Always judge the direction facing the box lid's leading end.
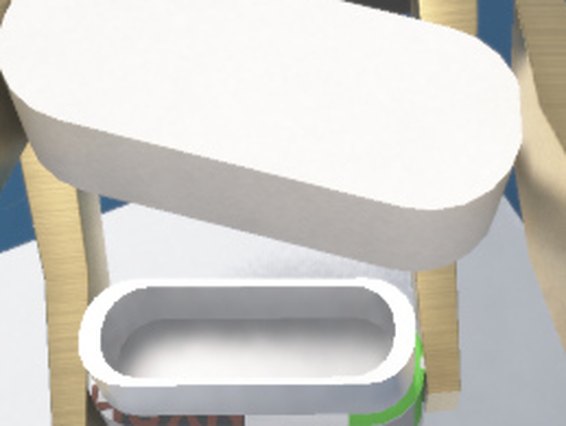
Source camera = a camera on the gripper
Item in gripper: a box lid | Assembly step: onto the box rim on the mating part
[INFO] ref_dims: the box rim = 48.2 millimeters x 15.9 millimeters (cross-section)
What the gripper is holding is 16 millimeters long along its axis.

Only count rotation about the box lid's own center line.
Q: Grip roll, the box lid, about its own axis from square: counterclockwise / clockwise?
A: counterclockwise
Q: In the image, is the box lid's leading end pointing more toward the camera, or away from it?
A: away
